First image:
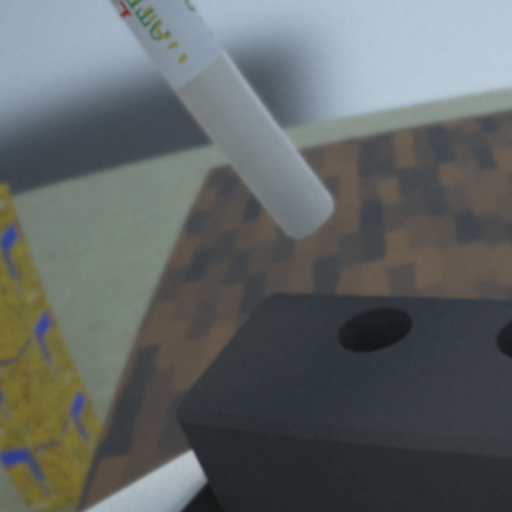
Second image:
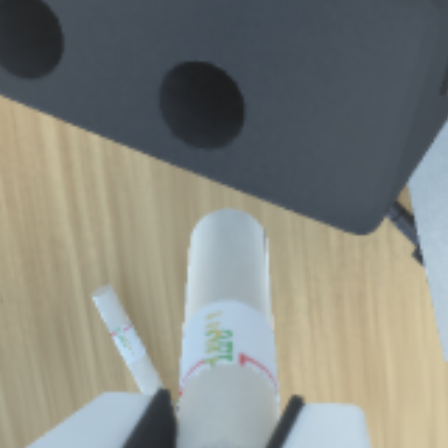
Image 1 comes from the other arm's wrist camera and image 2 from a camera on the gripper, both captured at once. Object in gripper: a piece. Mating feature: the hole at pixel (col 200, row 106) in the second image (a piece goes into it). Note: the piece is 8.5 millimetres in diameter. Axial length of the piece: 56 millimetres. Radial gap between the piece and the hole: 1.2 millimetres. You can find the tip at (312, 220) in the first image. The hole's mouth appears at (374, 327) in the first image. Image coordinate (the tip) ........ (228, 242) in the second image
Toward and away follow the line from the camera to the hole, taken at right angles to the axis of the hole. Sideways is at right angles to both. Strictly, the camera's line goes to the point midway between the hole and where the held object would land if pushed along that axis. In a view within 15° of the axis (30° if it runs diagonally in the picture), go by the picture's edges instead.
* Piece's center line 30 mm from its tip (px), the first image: (189, 57)
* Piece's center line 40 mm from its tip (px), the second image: (229, 399)
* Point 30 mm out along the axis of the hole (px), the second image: (89, 213)
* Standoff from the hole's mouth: 13.1 mm
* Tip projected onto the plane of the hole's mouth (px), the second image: (268, 194)
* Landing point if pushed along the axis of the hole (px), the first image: (333, 296)

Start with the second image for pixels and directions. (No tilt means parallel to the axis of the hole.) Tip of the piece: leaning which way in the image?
Left

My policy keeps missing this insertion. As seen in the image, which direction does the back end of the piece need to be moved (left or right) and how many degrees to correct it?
Left, 11 degrees

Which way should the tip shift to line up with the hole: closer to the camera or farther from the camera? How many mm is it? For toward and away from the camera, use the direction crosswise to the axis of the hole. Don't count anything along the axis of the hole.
Closer, 2.3 mm

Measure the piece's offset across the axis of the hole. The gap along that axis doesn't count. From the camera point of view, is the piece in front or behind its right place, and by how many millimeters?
Behind, 2.3 mm

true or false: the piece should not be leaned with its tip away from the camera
true

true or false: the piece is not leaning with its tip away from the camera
false

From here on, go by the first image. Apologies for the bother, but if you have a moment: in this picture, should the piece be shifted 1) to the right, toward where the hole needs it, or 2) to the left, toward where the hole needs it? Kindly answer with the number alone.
1

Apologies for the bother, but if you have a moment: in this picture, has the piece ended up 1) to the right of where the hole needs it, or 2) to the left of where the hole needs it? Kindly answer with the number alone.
2
